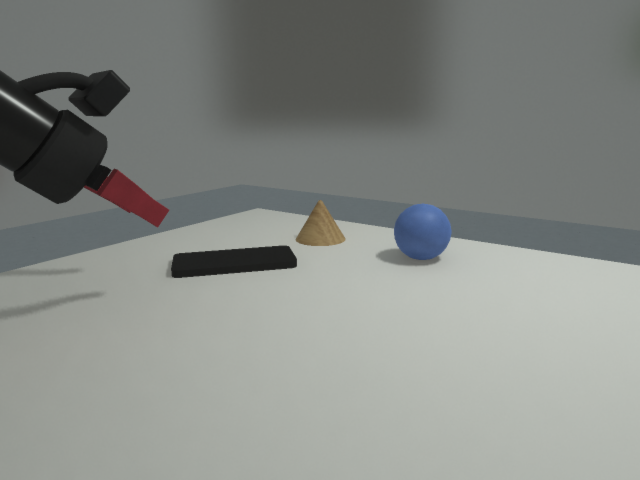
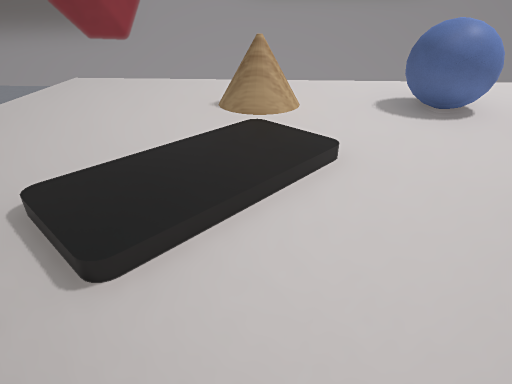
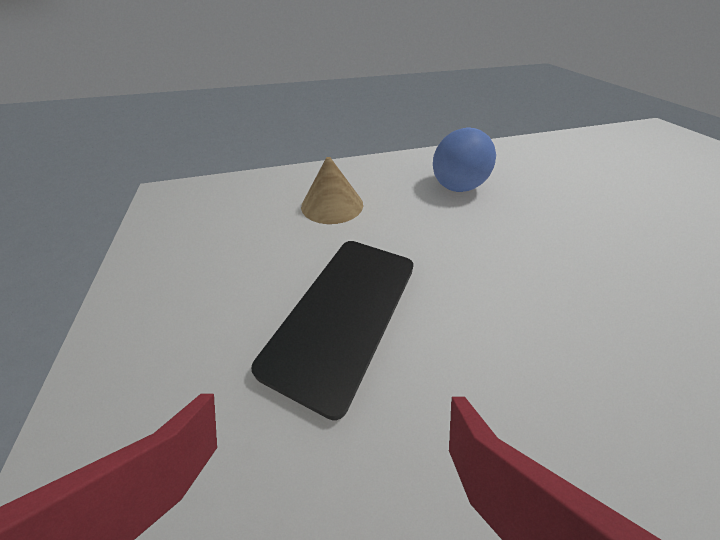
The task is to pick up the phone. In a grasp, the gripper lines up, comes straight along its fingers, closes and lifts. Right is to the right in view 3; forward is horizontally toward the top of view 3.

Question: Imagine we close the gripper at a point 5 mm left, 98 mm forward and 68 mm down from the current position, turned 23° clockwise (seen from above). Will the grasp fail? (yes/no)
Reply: no
